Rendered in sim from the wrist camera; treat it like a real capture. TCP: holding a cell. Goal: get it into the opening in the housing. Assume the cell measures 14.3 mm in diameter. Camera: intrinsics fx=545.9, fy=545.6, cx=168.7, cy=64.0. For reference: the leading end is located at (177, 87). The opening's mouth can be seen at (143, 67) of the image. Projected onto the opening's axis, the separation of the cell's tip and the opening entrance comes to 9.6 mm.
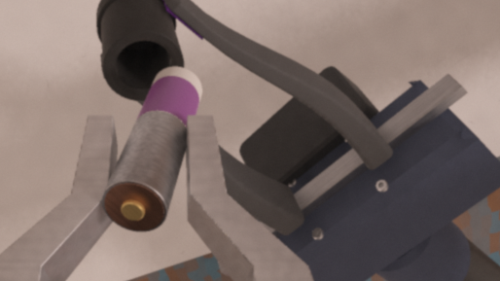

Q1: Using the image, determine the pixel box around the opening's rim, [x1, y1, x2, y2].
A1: [115, 42, 171, 91]
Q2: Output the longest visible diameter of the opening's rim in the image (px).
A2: 57
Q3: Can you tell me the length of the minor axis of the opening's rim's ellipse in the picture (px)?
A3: 48
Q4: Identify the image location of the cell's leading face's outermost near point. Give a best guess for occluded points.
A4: (174, 66)
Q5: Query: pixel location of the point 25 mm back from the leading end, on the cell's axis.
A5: (159, 138)
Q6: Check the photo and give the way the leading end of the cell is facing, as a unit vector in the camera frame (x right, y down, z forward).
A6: [0.20, -0.47, 0.86]
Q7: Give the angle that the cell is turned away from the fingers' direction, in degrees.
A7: 26
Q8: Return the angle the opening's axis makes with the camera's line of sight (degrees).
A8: 31
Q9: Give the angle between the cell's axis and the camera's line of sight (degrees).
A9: 33
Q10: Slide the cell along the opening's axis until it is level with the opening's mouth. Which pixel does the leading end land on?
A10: (173, 70)
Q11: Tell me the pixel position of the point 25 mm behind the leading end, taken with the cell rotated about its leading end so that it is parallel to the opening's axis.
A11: (192, 141)
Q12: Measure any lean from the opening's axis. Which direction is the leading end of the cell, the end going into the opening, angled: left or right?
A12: right
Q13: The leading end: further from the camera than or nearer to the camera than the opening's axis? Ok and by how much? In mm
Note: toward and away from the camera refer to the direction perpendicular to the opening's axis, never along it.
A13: 3.3 mm further
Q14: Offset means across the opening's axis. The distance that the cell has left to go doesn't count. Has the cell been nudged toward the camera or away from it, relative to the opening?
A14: Away from it
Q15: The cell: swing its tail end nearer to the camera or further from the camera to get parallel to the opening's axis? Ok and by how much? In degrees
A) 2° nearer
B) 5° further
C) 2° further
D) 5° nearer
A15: B
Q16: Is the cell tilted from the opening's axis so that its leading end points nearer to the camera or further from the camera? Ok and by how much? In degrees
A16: 5° further
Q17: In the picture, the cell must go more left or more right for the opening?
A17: More left
